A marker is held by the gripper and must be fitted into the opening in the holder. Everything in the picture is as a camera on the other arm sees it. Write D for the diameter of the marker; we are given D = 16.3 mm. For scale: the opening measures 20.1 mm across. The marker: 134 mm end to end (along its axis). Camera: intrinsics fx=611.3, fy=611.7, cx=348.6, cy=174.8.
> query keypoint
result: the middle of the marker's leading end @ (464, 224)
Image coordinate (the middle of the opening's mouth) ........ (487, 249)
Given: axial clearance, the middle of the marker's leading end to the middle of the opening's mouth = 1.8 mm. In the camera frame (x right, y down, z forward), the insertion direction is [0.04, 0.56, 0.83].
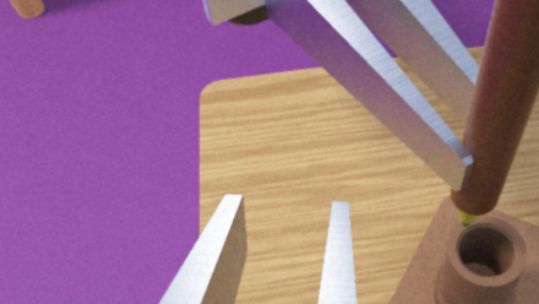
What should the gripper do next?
Shift the marker 9.9 mm right and 6.5 mm toward the camera. Then guide it straight in.
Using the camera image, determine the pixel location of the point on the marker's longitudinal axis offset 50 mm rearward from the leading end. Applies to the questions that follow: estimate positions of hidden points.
(488, 146)
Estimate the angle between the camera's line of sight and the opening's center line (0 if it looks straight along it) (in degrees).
28°
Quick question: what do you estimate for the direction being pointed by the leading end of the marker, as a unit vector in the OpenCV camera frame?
[0.02, 0.54, 0.84]
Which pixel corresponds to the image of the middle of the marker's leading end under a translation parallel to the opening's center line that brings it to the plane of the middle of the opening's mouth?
(464, 227)
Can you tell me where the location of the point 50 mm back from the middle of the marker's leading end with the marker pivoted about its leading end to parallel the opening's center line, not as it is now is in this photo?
(484, 143)
